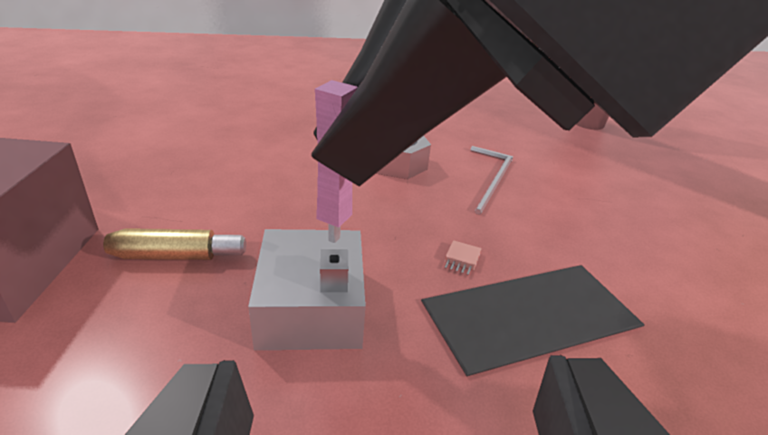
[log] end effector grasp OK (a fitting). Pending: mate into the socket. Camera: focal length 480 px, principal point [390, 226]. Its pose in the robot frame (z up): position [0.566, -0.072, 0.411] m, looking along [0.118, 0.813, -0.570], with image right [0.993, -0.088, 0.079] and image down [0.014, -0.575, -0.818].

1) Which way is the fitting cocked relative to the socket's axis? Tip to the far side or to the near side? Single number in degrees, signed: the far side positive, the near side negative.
1
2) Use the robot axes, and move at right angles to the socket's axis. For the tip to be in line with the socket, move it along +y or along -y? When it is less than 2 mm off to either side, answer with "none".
-y
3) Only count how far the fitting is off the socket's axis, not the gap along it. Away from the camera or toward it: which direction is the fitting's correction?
Toward the camera.
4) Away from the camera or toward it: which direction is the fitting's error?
Away from the camera.
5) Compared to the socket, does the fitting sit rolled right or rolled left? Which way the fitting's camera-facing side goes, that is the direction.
left
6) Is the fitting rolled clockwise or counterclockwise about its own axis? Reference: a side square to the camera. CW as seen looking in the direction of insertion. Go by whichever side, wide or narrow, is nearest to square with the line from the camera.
clockwise
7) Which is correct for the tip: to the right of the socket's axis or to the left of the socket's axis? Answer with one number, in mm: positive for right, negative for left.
-0.2
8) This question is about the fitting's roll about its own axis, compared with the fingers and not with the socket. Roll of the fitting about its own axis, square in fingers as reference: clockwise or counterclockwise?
clockwise
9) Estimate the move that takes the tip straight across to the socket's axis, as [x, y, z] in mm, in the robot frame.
[0.1, -6.2, 0.0]
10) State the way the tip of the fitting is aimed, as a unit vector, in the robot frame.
[0.00, 0.03, -1.00]
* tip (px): [334, 239]
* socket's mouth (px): [334, 258]
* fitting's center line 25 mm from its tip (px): [335, 177]
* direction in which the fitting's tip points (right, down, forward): [-0.08, 0.80, 0.59]
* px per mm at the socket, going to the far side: 1.8
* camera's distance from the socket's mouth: 16.7 cm
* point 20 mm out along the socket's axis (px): [335, 210]
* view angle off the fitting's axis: 52°
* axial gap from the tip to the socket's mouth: 3.8 mm
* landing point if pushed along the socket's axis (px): [334, 247]
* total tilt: 1°
